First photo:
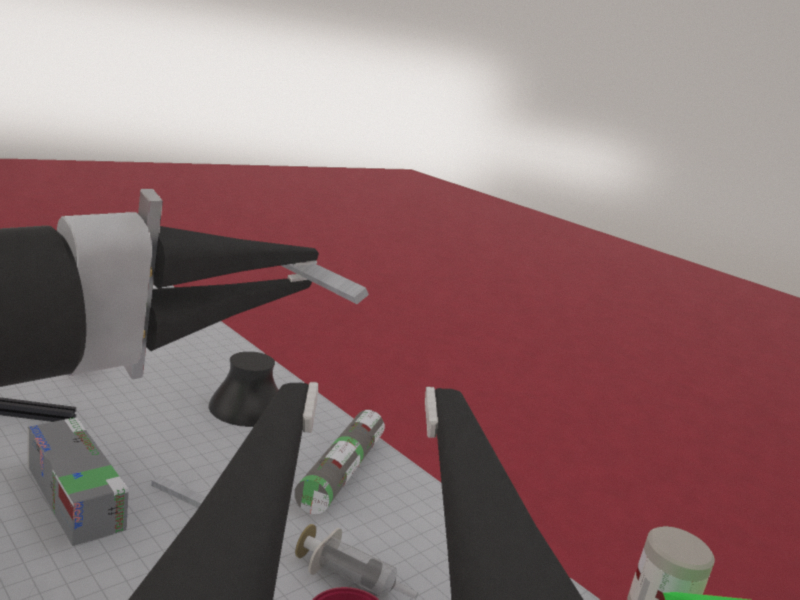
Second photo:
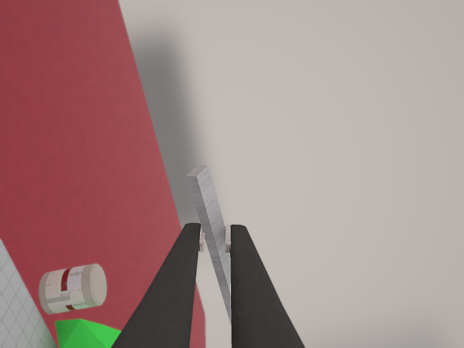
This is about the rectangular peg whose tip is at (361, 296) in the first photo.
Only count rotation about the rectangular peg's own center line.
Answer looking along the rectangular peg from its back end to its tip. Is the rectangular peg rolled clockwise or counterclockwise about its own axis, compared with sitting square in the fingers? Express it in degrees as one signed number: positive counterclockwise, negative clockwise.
-30
